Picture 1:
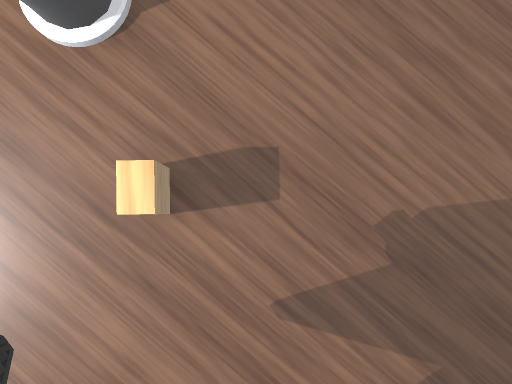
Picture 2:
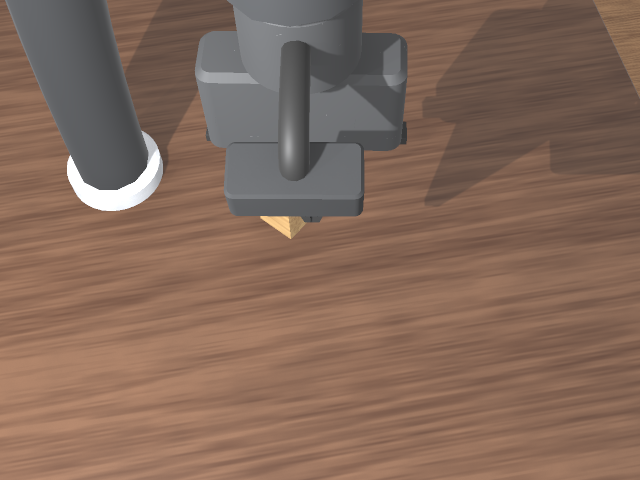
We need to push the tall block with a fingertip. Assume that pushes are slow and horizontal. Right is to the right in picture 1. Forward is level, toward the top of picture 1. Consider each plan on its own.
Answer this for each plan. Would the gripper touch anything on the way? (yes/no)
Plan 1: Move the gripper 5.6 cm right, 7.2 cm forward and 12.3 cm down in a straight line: yes
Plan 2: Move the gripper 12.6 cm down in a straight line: no
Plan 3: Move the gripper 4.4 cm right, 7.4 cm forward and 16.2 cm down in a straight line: yes
